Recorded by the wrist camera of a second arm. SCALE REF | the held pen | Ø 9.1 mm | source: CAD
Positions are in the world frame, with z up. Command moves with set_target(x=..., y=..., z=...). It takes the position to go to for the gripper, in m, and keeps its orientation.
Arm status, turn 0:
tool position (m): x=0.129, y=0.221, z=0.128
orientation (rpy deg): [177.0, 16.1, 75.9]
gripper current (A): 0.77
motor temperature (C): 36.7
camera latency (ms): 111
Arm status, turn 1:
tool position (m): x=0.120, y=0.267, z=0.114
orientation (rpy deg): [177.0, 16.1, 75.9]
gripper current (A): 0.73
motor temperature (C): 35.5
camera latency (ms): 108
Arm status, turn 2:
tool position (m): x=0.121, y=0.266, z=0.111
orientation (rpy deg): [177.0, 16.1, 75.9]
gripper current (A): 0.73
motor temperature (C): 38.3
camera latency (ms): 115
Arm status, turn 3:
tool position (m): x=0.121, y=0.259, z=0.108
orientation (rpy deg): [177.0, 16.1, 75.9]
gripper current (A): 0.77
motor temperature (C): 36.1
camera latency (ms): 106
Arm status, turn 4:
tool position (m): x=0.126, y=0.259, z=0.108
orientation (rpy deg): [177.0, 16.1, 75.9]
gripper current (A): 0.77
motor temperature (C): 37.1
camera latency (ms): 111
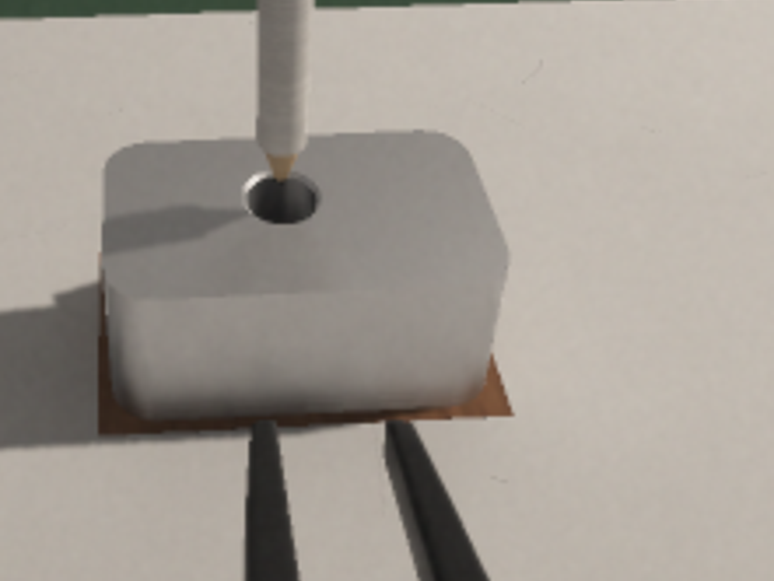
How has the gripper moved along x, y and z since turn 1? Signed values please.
x=0.006, y=-0.008, z=-0.006
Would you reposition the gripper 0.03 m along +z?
set_target(x=0.126, y=0.259, z=0.138)
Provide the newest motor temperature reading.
37.1 C
